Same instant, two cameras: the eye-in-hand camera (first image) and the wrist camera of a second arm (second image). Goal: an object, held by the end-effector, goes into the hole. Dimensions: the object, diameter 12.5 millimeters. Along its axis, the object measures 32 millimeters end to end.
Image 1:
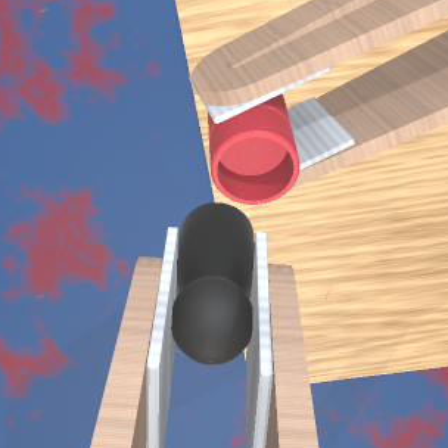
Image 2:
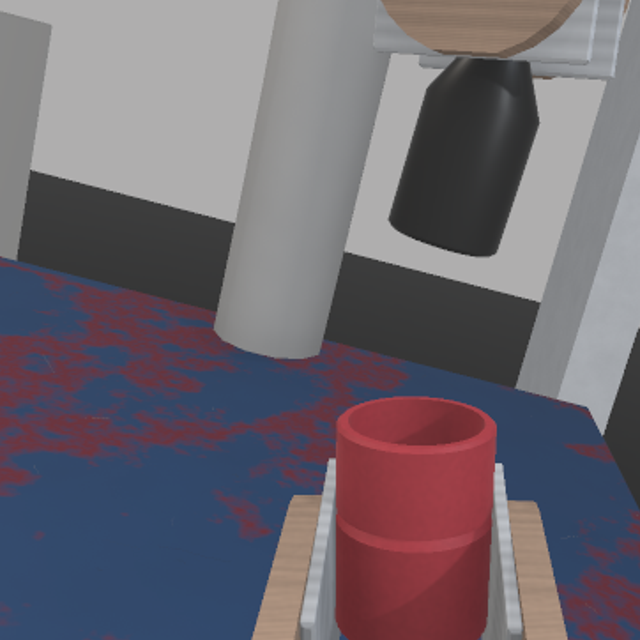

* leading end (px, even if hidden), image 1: (216, 236)
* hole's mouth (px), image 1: (255, 169)
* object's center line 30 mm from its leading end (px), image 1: (211, 336)
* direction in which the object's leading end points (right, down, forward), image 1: [0.03, -0.24, 0.97]
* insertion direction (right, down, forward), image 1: [-0.03, -0.48, 0.87]
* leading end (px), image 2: (441, 239)
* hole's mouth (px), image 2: (416, 420)
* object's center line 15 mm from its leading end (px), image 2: (483, 104)
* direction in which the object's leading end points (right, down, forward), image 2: [-0.29, 0.92, 0.25]
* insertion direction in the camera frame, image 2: [-0.03, 0.97, 0.22]
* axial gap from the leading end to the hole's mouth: 18.2 mm
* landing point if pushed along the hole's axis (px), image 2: (436, 398)
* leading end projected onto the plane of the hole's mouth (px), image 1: (213, 173)
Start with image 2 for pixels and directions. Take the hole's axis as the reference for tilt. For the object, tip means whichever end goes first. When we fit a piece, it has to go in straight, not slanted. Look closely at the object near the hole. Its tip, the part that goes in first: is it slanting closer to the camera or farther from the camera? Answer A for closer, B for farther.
B
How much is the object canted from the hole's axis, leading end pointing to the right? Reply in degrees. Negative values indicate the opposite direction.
-15
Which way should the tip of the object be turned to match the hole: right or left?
Right
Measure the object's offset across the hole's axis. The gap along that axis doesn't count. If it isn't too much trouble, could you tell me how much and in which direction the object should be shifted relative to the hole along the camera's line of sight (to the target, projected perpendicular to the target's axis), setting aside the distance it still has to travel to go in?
7.7 mm toward the camera
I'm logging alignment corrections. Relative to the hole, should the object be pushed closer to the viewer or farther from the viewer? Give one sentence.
It should be pushed closer to the viewer.
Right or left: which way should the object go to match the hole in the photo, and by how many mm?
Left, 2.1 mm
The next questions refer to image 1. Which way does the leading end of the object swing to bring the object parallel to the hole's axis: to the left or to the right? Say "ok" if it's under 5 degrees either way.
ok
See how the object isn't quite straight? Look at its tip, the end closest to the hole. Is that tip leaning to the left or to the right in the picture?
Right
